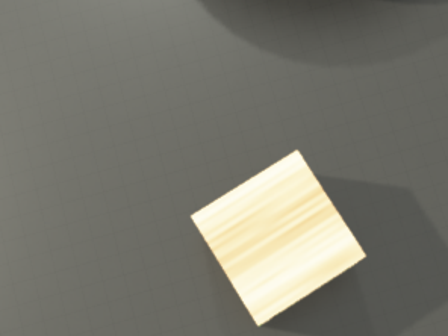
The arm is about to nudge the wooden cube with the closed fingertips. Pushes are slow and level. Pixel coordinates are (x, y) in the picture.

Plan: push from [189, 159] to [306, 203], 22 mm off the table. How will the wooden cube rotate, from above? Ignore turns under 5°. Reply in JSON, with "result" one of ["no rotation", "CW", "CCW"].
{"result": "CW"}
